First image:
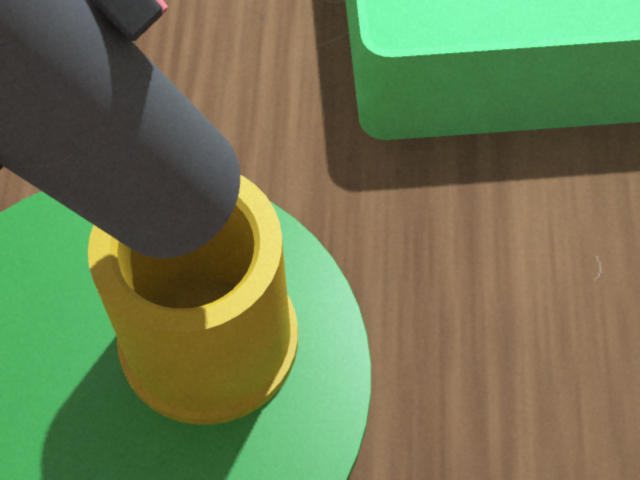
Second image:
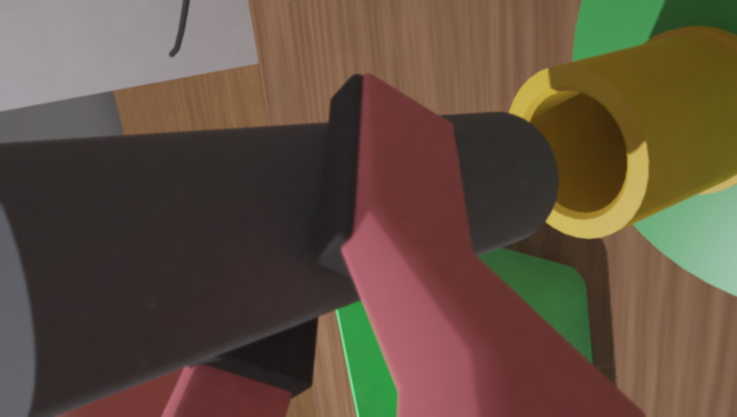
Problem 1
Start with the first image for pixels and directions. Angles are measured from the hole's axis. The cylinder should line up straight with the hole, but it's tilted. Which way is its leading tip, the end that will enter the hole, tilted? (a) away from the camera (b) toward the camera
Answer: a

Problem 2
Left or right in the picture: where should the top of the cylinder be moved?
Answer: Right
